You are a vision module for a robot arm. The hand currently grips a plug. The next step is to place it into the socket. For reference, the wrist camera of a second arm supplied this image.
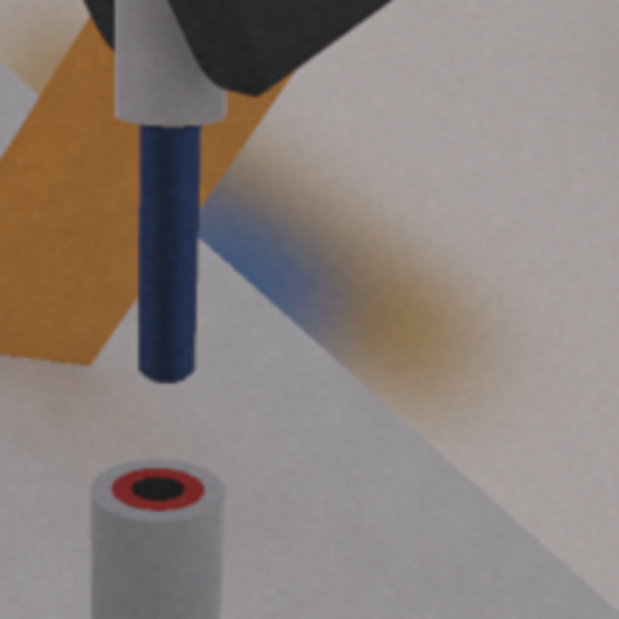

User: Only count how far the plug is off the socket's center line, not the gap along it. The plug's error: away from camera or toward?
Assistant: Toward the camera.
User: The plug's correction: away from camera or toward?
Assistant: Away from the camera.
